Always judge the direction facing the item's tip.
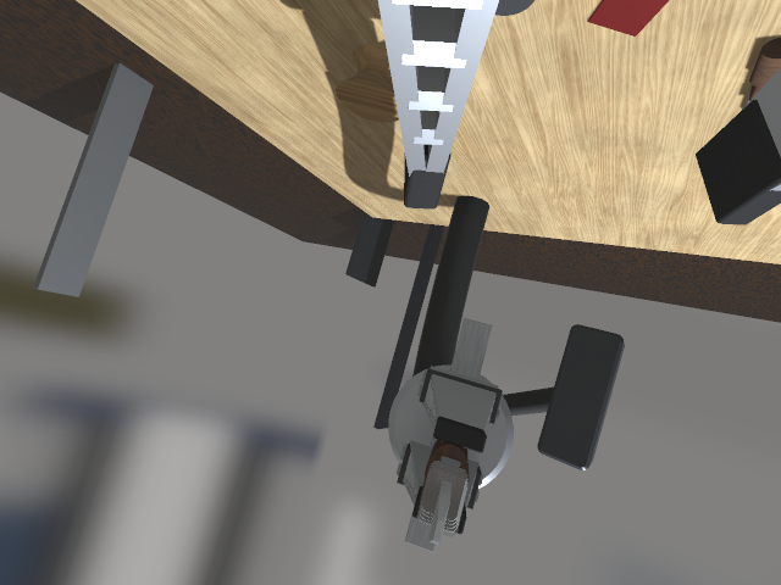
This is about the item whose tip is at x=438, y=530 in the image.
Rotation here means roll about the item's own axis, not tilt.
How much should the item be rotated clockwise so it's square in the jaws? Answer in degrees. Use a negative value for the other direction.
+0.6
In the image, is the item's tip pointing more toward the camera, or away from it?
toward
